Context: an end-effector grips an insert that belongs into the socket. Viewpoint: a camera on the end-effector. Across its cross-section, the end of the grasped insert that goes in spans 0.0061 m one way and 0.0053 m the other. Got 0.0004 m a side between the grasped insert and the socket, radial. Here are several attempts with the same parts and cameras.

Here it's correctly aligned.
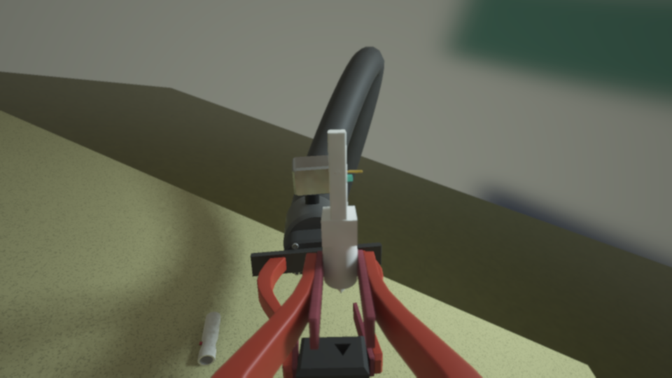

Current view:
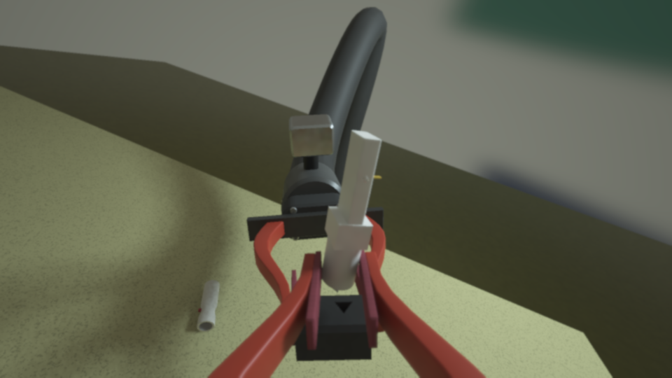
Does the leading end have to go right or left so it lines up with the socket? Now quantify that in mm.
right, 3 mm
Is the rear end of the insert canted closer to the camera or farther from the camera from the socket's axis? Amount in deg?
0°
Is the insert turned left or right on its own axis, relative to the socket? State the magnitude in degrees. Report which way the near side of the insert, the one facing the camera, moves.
right, 15°
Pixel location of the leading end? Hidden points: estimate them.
(335,287)
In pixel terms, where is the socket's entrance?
(343,305)
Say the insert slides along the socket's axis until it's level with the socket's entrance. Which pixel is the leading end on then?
(336,301)

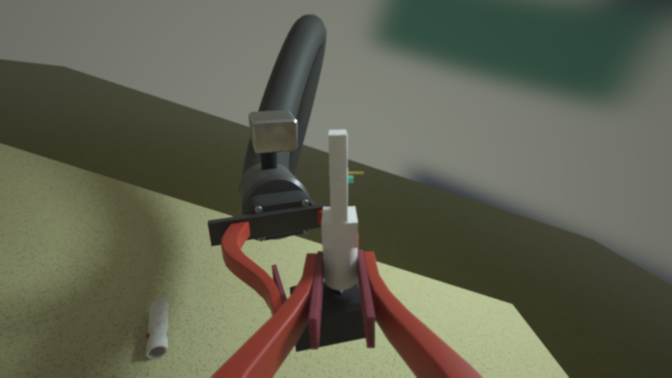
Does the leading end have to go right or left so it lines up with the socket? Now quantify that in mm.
left, 1 mm
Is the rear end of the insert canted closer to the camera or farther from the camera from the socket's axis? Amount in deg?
0°
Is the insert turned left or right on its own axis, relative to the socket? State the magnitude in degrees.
left, 13°
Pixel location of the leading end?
(340,287)
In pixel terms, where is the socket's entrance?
(337,288)
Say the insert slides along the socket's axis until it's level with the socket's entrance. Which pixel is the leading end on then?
(340,288)

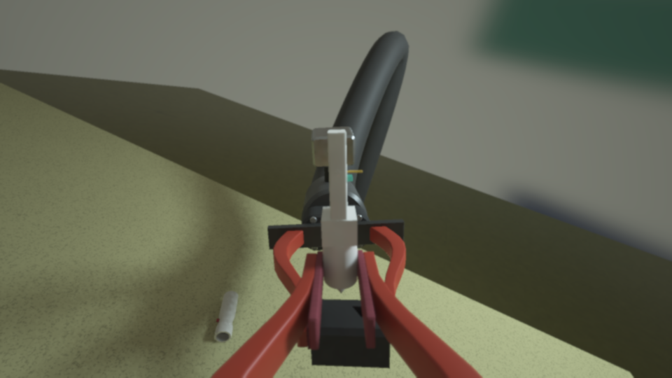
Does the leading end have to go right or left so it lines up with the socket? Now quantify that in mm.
right, 8 mm
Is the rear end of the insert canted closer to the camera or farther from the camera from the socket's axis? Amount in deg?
0°
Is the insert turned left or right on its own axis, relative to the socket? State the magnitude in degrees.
right, 4°
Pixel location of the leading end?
(340,288)
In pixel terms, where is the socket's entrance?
(361,309)
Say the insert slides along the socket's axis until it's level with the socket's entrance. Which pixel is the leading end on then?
(341,303)
